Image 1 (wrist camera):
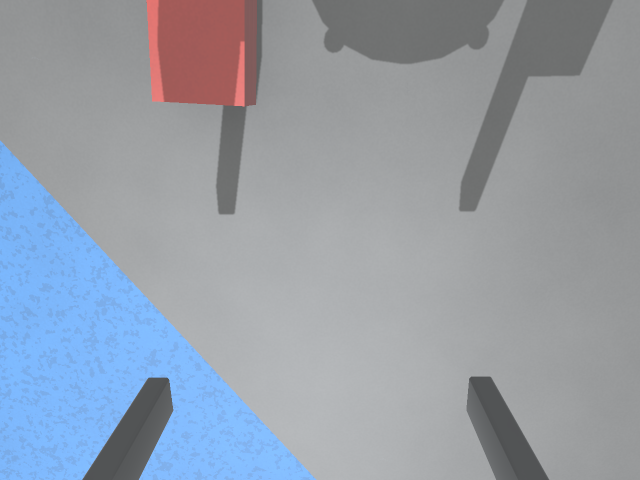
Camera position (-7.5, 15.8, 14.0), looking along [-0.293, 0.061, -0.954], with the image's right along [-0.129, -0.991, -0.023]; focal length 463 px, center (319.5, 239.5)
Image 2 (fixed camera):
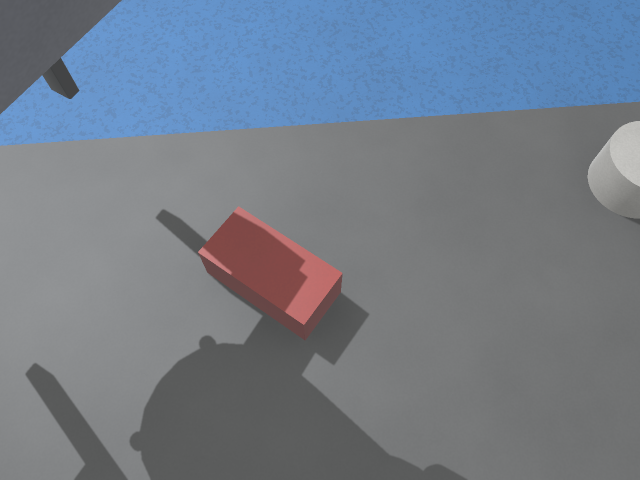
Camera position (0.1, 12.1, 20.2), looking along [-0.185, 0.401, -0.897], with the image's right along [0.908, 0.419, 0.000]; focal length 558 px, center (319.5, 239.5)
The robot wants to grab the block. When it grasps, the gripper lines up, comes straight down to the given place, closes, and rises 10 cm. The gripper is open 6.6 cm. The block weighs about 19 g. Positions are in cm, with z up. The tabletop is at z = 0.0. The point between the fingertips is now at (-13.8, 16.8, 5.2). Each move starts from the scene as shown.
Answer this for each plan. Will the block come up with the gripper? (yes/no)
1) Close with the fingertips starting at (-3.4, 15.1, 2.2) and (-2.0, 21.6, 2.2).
no
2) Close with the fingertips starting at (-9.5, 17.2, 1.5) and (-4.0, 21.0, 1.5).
no
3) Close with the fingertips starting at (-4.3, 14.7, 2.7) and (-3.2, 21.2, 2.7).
no
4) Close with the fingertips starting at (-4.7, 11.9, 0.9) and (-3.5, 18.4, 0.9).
no
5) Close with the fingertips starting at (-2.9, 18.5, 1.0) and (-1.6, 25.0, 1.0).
no
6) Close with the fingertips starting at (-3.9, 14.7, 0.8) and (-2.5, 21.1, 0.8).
yes
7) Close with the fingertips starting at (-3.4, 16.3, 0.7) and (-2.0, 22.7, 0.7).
yes
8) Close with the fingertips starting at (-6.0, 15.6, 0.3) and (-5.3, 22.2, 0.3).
yes
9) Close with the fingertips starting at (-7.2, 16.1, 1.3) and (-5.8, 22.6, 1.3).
yes
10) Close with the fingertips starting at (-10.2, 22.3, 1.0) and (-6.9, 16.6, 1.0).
no
